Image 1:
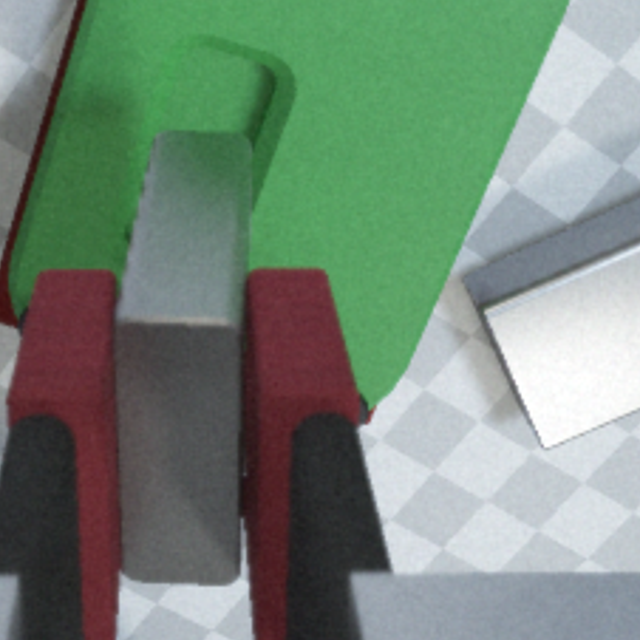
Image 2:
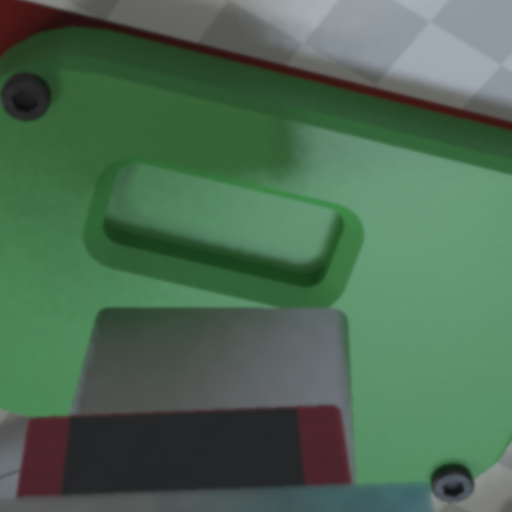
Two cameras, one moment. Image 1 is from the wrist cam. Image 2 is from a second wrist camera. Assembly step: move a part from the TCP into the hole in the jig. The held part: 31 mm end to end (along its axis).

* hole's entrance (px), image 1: [199, 167]
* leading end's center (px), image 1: [201, 244]
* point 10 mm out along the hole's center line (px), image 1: [200, 205]
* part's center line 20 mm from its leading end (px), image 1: [188, 370]
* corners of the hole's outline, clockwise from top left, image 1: [187, 46], [284, 75], [209, 279], [118, 253]
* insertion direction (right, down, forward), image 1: [0.01, -0.34, 0.94]
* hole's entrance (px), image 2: [223, 237]
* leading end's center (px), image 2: [222, 346]
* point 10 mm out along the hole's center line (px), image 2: [223, 292]
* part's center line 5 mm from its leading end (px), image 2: [218, 377]
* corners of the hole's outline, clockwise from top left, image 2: [119, 168], [351, 223], [321, 302], [96, 250]
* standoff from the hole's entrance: 18.4 mm
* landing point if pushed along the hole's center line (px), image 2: [222, 237]
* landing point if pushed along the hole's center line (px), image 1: [199, 168]
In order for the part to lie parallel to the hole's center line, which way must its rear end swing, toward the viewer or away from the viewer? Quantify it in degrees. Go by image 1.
toward, 3°
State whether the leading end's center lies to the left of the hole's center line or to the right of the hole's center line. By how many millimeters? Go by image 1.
right, 0.1 mm
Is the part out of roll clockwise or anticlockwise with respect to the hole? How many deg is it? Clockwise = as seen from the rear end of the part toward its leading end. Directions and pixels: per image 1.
anticlockwise, 18°
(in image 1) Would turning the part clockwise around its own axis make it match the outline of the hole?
yes
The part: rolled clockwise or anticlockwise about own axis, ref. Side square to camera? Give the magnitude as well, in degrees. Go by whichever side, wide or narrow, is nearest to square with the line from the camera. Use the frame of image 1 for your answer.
anticlockwise, 6°
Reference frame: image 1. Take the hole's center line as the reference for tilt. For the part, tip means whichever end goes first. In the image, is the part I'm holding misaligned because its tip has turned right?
Yes
